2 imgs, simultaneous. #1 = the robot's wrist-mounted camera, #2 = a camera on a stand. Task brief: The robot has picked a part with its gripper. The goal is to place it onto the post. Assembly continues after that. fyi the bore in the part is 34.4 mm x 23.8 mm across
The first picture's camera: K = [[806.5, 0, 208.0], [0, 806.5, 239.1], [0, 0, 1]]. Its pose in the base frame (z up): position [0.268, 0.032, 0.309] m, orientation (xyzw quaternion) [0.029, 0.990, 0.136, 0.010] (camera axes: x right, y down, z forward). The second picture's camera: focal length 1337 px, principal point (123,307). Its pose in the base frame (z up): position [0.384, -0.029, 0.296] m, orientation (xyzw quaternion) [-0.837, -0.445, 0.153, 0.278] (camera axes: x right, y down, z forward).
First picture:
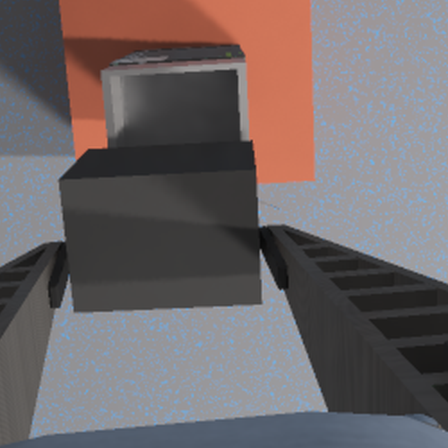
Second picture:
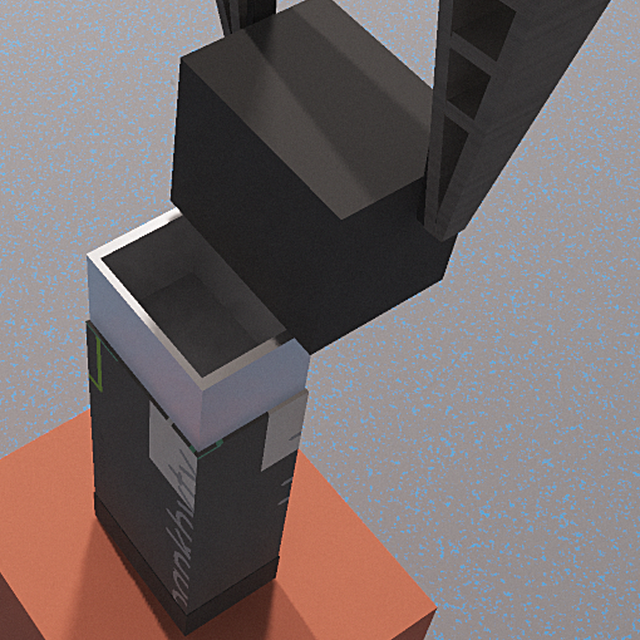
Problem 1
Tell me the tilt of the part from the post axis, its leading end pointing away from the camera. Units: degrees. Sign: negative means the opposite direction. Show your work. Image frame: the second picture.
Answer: Leading end at (303,240)
30 mm back along its center line: (328,112)
If it were straight, that would be at (323,111)
The difference has a component of 0.4 px towards the camera
At about 4.74 px/mm, that's 0.4 / 4.74 = 0.1 mm
Its rear end leans asin(0.1 / 30) = 0° that way
Answer: 0
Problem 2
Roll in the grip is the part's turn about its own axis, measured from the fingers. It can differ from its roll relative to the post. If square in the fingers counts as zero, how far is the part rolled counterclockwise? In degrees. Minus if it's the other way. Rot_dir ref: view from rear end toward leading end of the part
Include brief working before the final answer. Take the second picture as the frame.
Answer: Across its leading end, its midline runs from (235,169) to (377,317)
Square in the fingers, that would run from (235,169) to (377,317)
So it's rolled about 0°
Answer: 0
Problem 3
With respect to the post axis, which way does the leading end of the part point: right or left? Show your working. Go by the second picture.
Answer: Leading end at (303,240)
30 mm back along its center line: (328,112)
If it were straight, that would be at (323,111)
The difference has a component of 5.7 px right
At about 6.76 px/mm, that's 5.7 / 6.76 = 0.8 mm
Its rear end leans asin(0.8 / 30) = 2° that way, so its leading end points left
Answer: Left
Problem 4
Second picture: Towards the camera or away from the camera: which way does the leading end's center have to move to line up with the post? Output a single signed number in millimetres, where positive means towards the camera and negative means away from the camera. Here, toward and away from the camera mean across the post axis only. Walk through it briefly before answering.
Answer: Leading end at (303,240), post at (198,288)
Gap along the axis ≈ 0.8 mm
Pushed straight on, it lands at (302,243)
Its miss has a component of 56.1 px away from the camera
Scale that way ≈ 4.7 px/mm
Offset = 56.1 / 4.7 = 11.9 mm
Answer: +11.9
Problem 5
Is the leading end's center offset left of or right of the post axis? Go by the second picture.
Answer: Right
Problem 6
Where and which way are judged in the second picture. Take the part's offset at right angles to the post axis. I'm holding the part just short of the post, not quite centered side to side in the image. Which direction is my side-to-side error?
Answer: Rightward.
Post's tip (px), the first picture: (176,116)
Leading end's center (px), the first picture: (174,202)
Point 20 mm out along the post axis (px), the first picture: (171,128)
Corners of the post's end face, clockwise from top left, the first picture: (100,71), (246,62), (250,160), (109,168)
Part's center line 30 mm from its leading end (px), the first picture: (163,239)
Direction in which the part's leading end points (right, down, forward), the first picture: [0.03, -0.29, 0.96]
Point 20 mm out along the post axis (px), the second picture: (203,208)
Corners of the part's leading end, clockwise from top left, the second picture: (170,201), (297,137), (442,280), (309,356)
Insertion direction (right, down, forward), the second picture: [0.01, 0.60, 0.80]
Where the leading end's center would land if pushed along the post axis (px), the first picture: (174,201)
